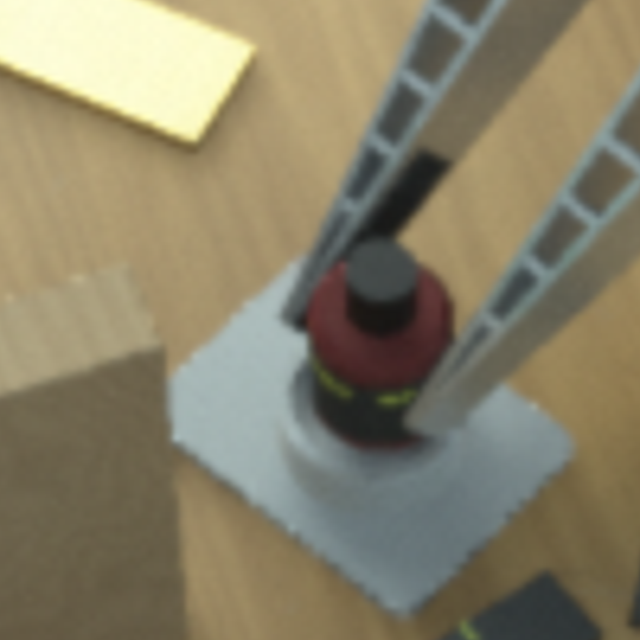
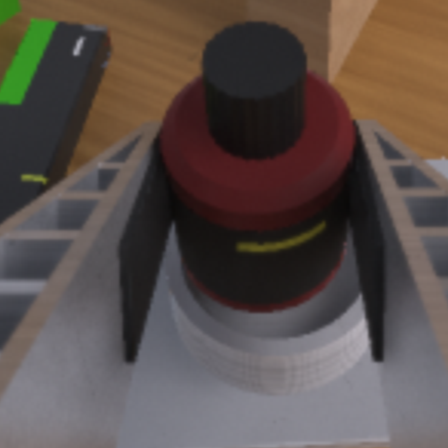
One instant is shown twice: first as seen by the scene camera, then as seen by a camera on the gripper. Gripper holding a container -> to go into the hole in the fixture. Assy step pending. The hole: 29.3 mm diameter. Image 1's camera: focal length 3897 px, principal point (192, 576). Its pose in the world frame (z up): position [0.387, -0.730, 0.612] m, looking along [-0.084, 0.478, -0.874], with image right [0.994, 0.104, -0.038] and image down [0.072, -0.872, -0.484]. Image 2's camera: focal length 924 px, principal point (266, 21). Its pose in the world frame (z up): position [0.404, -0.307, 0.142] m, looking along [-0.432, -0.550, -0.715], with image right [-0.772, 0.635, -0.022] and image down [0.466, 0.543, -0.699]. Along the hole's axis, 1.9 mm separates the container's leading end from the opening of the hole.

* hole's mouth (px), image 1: (372, 396)
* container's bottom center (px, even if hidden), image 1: (380, 397)
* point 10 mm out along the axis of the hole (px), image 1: (372, 366)
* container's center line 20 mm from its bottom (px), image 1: (381, 337)
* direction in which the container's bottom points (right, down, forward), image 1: [0.04, 0.48, 0.87]
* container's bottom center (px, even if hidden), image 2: (262, 241)
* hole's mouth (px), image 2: (275, 247)
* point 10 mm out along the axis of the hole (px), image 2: (274, 211)
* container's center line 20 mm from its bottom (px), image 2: (258, 163)
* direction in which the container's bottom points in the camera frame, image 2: [0.02, 0.70, 0.72]
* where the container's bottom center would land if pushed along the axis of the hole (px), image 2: (262, 247)
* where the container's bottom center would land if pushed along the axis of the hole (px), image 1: (380, 403)
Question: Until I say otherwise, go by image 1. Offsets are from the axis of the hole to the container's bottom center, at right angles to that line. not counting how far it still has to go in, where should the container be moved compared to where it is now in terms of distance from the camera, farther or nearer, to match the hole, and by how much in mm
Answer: farther, 1.4 mm
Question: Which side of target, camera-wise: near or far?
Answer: Near.
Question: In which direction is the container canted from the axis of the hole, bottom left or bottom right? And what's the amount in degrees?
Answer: 0.1 deg left
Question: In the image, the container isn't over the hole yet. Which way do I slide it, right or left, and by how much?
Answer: Left, 1.4 mm
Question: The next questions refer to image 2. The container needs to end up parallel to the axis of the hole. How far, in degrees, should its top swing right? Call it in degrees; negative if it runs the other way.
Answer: 0.0
